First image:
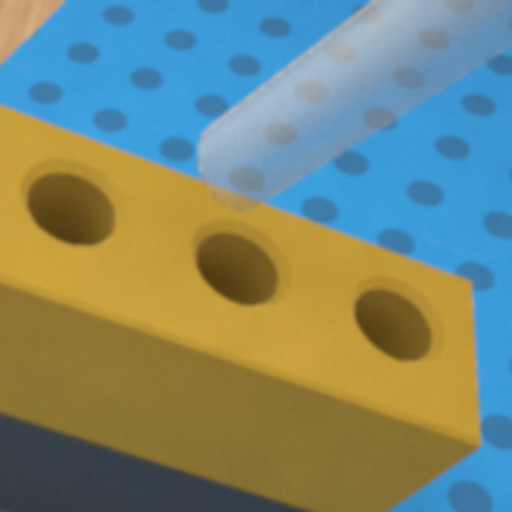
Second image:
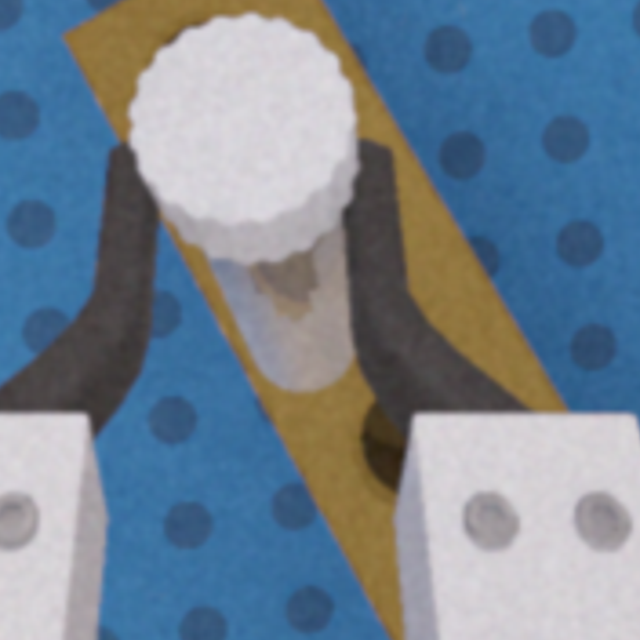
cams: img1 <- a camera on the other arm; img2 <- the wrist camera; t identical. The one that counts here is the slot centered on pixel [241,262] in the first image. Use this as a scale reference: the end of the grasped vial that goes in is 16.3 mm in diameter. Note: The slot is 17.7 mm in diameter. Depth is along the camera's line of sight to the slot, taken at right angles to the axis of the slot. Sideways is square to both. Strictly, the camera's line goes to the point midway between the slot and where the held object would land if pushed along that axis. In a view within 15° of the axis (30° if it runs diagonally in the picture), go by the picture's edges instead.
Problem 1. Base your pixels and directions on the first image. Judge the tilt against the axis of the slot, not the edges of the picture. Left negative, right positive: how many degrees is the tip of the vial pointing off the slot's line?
-21°
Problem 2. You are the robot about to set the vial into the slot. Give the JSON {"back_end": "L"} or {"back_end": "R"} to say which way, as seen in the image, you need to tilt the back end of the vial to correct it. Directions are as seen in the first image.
{"back_end": "L"}
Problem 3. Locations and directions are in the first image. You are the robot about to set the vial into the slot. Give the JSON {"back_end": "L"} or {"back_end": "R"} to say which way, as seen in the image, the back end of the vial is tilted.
{"back_end": "R"}
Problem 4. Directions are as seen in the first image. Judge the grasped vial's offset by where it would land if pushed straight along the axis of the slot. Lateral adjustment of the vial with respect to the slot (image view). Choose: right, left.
Right
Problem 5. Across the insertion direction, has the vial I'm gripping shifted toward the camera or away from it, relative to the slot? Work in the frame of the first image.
It has shifted away from the camera.
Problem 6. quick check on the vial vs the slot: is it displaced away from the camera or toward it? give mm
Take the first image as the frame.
away from the camera, 3.0 mm
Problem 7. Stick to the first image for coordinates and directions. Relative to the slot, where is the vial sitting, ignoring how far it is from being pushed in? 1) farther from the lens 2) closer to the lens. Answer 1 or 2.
1
